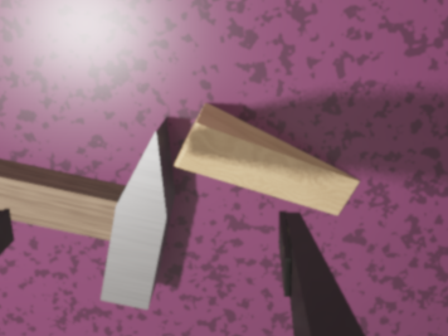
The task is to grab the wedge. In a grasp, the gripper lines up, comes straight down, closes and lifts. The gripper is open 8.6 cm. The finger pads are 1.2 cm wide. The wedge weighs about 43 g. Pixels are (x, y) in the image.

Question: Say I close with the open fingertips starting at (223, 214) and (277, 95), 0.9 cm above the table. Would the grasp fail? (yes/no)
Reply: no
